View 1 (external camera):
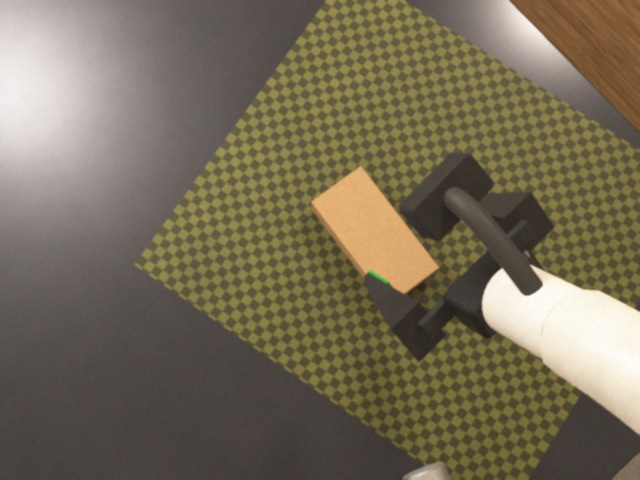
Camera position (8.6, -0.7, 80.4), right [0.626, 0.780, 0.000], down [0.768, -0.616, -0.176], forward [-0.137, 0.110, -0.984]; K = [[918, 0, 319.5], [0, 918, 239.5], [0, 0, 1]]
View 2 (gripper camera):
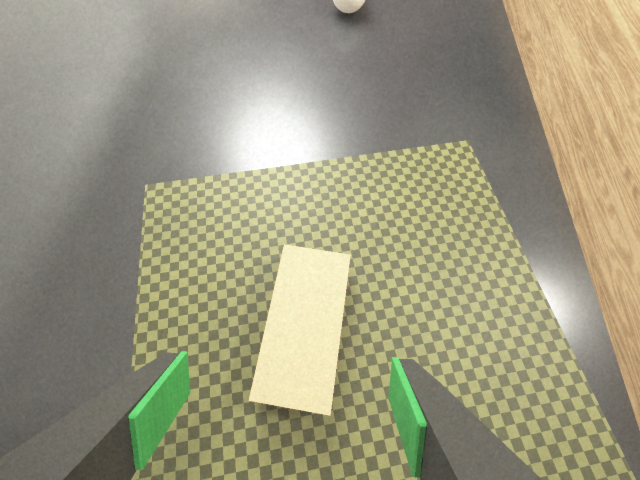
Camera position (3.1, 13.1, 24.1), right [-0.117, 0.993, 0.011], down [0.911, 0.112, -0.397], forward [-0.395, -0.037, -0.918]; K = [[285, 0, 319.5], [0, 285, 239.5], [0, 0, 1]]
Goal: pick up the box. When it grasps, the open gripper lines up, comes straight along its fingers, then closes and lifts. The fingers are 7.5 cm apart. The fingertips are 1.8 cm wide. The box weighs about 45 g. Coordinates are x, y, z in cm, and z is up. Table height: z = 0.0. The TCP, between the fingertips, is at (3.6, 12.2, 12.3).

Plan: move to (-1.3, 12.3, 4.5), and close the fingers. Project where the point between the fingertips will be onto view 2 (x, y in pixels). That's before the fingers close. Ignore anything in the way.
(312, 293)

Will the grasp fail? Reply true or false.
true

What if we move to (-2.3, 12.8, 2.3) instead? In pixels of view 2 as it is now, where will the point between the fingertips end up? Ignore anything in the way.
(320, 287)
